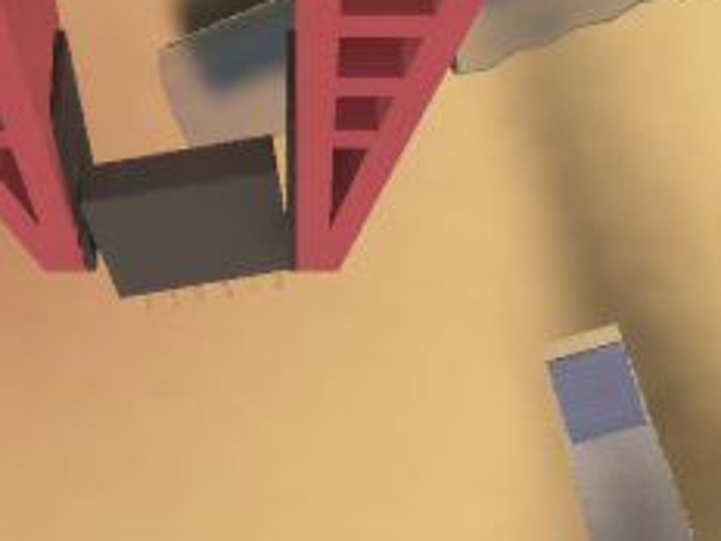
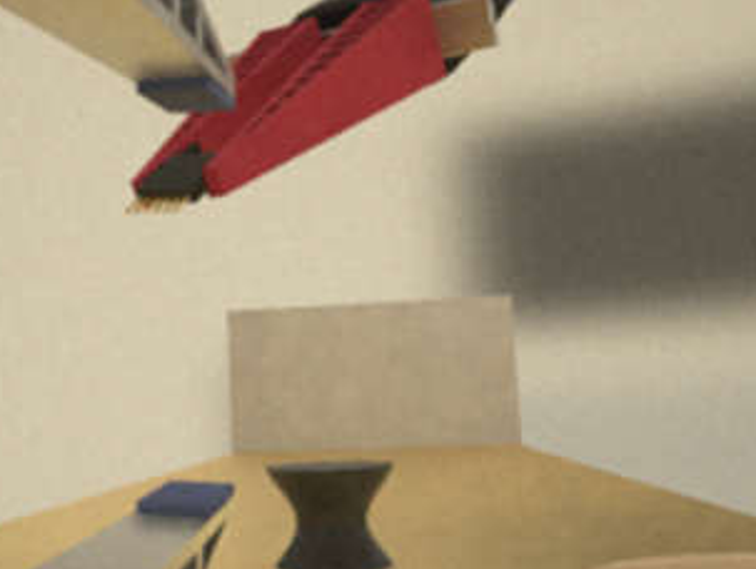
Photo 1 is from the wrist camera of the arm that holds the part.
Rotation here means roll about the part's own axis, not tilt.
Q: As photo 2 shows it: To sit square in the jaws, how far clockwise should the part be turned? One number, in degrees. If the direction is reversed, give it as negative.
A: -9
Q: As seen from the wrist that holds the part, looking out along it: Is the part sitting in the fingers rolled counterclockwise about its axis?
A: Yes
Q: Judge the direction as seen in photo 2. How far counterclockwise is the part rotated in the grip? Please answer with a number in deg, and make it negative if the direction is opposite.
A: -9
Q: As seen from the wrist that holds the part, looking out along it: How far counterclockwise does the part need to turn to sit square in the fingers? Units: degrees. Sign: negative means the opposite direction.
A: -9
